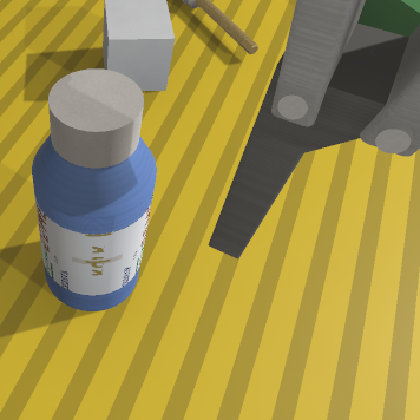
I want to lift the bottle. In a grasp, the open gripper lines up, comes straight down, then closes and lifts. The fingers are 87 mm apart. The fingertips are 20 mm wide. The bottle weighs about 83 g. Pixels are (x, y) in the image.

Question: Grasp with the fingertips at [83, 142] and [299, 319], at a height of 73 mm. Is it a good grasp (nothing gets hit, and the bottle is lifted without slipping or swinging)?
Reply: No.
